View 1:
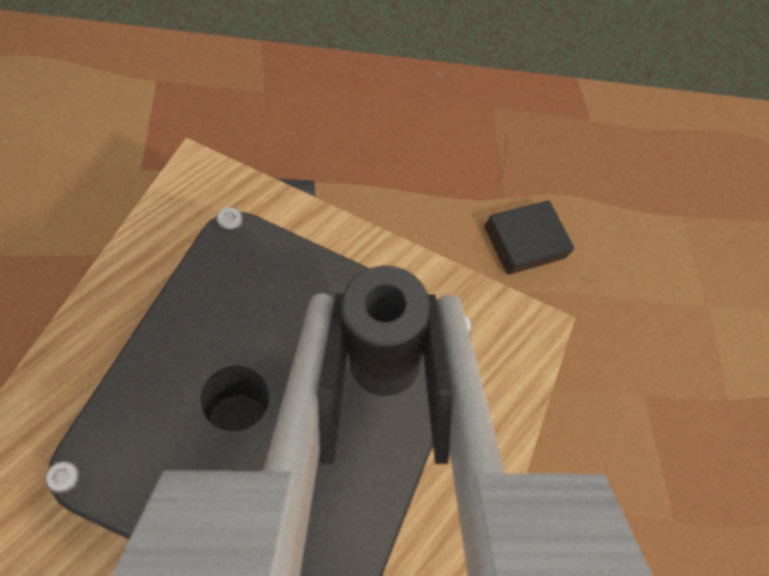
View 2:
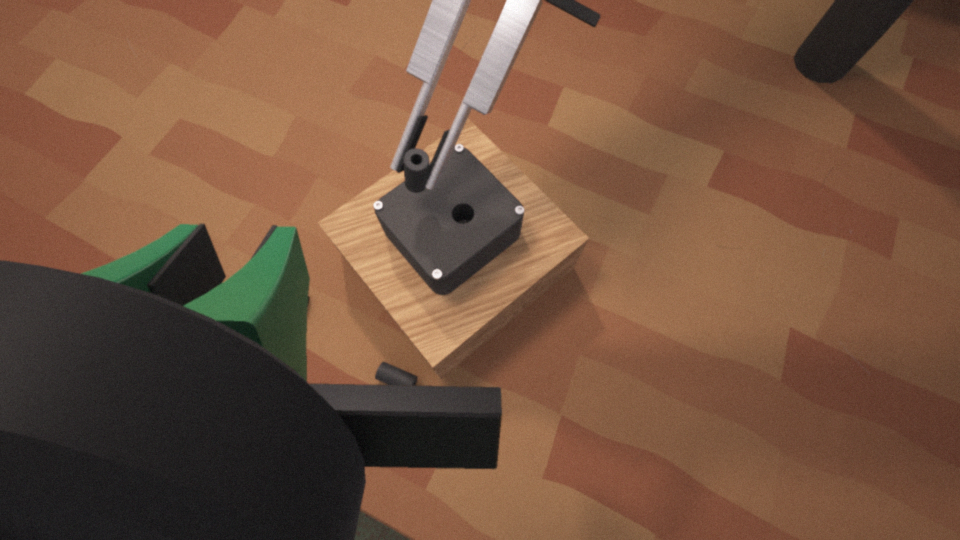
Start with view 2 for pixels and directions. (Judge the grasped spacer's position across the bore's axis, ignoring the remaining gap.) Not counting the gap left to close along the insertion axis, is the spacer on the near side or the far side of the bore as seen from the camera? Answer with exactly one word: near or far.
far
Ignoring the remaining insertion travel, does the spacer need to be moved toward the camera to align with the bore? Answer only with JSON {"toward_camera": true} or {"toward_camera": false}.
{"toward_camera": true}
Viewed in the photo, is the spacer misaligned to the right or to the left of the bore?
Left
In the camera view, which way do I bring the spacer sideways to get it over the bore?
To the right
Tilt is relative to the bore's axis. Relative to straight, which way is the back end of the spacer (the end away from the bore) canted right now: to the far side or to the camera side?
Camera side
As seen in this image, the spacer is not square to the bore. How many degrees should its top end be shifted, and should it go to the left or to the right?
7 degrees, to the left
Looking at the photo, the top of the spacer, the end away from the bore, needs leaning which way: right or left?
left
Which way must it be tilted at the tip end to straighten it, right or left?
right
